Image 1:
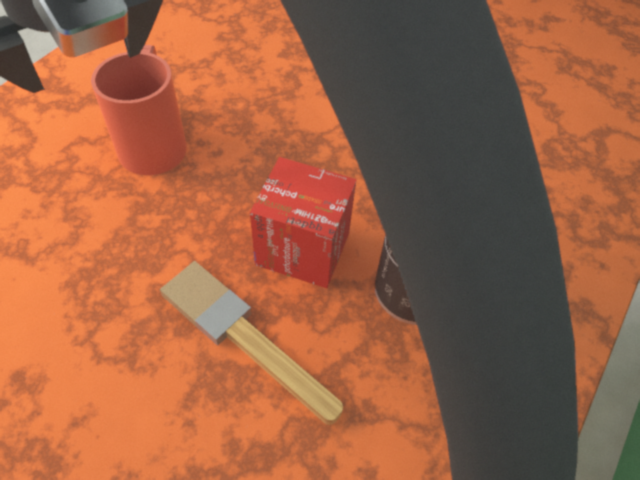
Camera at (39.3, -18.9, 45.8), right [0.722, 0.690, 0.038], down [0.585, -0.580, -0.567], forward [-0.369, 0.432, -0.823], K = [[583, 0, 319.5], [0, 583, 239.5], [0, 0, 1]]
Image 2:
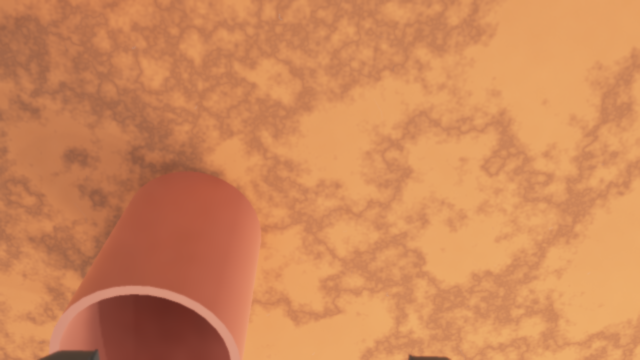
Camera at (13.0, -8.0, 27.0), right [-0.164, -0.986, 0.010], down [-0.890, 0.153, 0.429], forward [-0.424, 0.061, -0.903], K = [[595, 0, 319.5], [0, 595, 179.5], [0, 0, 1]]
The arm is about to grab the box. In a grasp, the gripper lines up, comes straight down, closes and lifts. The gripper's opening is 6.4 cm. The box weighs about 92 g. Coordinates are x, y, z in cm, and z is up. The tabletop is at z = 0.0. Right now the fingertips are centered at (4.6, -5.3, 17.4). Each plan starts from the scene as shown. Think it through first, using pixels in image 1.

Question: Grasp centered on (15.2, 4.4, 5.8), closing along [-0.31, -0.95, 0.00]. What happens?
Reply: Open fingertips: (254, 197) and (319, 172)
Their height above the table: 5.8 cm
Way in: clear.
The fingers overlap it by 2.3 cm from their tips.
They meet a corner or a slope.
That's too steep for friction to hold.
Answer: It slips out as the fingers close.

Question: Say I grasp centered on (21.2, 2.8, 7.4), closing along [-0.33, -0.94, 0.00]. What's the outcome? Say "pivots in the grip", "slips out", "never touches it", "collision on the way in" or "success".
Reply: Open fingertips: (289, 236) and (358, 209)
Their height above the table: 7.4 cm
Way in: clear.
The fingers overlap it by 0.7 cm from their tips.
They meet a corner or a slope.
That's too steep for friction to hold.
Answer: slips out
